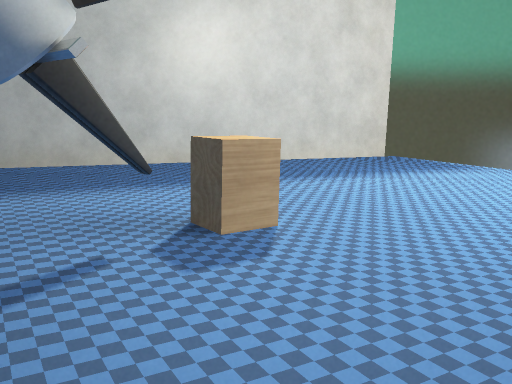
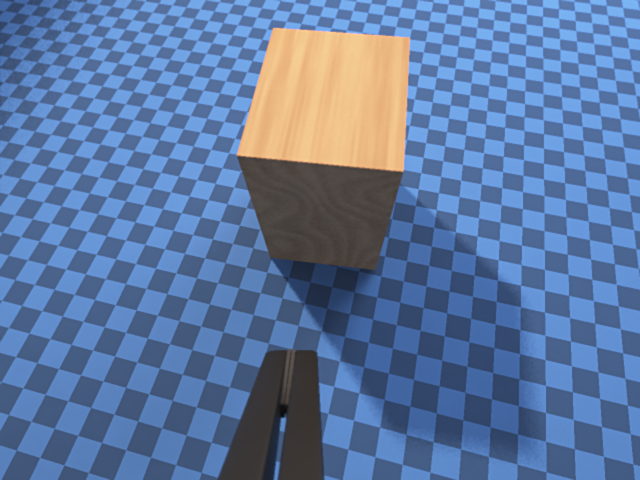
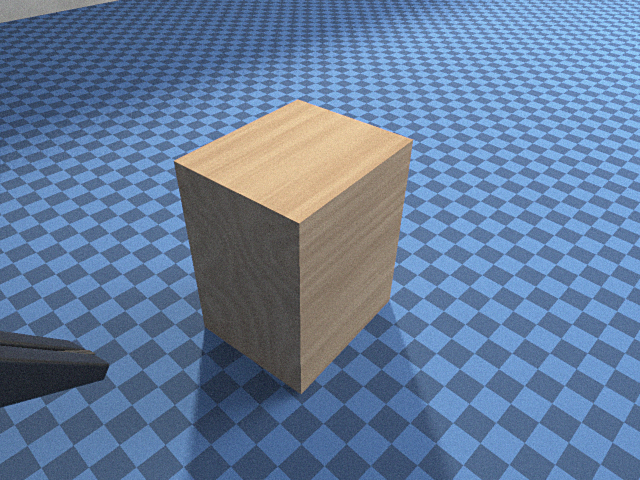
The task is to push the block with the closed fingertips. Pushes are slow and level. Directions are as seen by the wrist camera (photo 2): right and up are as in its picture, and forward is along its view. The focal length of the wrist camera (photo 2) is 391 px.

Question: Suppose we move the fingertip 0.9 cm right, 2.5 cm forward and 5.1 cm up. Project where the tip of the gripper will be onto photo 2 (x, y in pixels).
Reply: [322, 189]

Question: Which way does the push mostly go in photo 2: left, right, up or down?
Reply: up

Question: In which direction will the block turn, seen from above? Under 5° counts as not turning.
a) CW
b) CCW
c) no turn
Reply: c
